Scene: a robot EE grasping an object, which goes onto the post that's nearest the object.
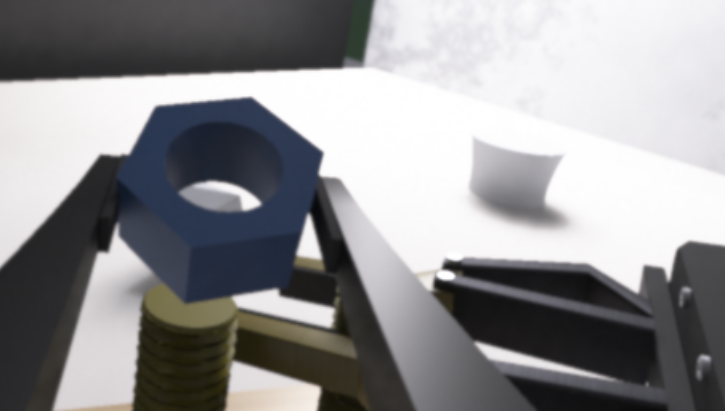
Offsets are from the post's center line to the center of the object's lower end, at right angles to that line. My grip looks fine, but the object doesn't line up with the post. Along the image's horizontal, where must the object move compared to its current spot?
To the left of it.

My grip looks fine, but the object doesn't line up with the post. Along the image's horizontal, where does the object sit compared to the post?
To the right of it.

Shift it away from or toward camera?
Away

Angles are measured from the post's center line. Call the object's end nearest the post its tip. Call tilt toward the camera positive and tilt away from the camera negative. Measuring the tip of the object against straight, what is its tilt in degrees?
-29.4°

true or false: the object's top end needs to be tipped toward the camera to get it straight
false
